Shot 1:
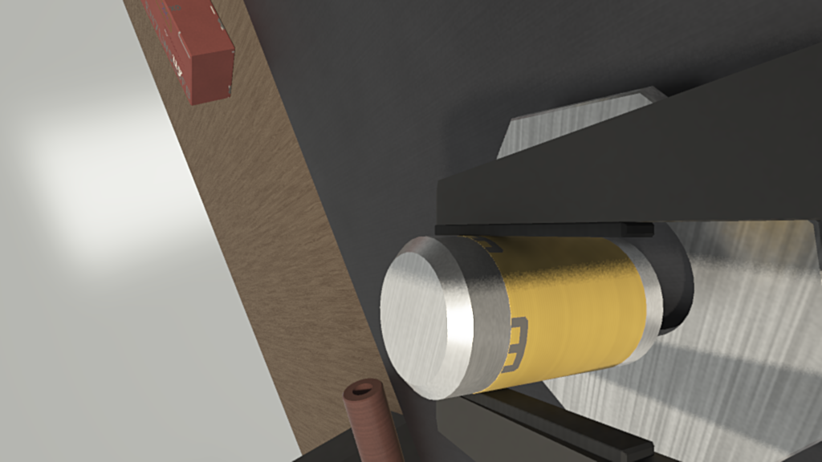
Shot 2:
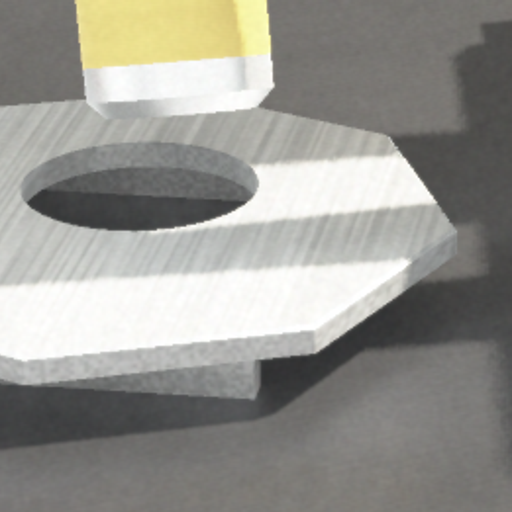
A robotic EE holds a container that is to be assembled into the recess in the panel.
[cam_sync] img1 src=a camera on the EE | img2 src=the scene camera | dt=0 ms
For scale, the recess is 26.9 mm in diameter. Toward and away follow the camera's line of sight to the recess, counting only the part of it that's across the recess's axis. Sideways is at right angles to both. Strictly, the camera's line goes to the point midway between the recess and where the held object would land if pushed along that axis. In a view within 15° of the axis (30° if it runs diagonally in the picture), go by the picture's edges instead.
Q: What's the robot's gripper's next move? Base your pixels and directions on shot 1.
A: Tilt the container's back end 17° down in the image and 10° away from the camera, pivoting on its leading end. Shift the container 3.9 mm up in the image and 3.2 mm away from the camera. Then slide it straight in.
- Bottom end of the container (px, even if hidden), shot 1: (613, 299)
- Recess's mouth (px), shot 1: (621, 266)
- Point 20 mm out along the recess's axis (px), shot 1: (541, 311)
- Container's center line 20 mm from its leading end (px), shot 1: (519, 307)
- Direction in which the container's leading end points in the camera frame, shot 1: [0.86, 0.00, 0.51]
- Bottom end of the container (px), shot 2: (181, 112)
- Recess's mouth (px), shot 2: (140, 184)
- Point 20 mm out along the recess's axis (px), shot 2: (132, 15)
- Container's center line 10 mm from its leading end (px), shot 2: (173, 22)
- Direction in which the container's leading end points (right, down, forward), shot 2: [0.08, 0.98, 0.16]
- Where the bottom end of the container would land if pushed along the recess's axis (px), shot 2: (184, 186)
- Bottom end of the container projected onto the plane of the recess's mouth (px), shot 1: (646, 278)
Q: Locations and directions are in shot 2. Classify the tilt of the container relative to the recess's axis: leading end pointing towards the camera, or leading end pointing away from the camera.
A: Towards
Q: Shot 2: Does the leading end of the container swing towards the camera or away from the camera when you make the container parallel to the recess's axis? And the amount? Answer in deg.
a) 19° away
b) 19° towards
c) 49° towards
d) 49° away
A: a
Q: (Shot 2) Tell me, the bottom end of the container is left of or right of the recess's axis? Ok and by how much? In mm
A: 5.0 mm right
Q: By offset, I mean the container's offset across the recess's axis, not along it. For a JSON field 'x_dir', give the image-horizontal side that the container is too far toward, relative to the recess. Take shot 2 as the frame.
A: right
